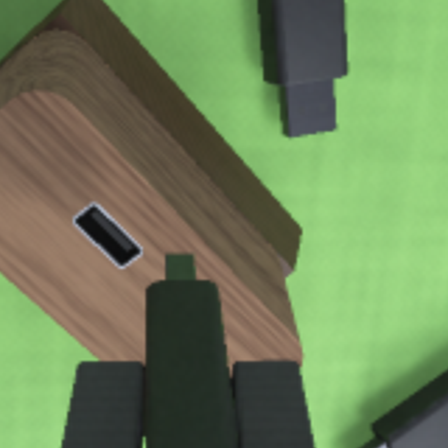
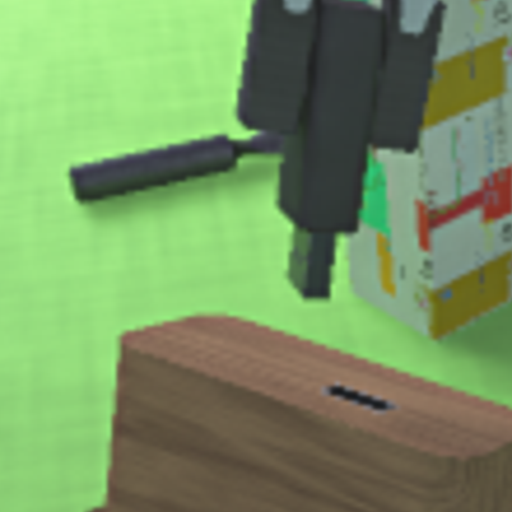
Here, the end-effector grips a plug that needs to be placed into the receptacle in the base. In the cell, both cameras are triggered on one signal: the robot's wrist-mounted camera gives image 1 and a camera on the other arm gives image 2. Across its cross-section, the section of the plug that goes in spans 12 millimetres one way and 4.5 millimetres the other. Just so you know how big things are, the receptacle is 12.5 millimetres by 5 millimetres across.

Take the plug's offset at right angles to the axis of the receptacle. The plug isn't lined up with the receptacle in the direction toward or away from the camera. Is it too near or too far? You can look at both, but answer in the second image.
Too near
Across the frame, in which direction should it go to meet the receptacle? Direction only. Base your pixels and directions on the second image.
right
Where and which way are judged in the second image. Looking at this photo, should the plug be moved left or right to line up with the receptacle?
It should be moved right.
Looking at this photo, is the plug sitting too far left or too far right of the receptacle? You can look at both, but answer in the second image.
It's sitting too far left.
